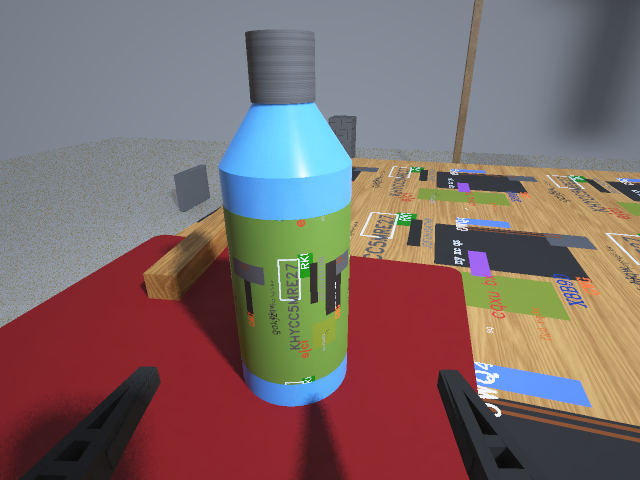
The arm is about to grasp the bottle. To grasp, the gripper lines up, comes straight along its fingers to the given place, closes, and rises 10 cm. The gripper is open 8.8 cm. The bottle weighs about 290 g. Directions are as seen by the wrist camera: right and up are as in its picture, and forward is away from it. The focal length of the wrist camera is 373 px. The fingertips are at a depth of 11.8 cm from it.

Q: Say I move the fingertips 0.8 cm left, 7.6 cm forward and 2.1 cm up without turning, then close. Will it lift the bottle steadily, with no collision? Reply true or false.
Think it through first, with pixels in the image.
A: Open fingertips: (205, 281) and (375, 281)
Their height above the table: 6.0 cm
Way in: clear.
The fingers overlap it by 2.6 cm from their tips.
Width at the pads: 5.9 cm
Once gripped, the pads press on it about 5° from head-on.
Weight: about 290 g
Center of mass: (290, 257)
The pads can hold that.
Answer: true
